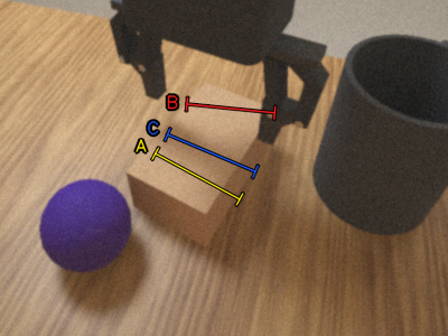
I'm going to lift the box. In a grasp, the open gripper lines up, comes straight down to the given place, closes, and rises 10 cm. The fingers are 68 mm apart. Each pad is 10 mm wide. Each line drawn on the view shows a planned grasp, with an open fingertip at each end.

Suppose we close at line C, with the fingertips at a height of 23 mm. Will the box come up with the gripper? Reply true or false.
true
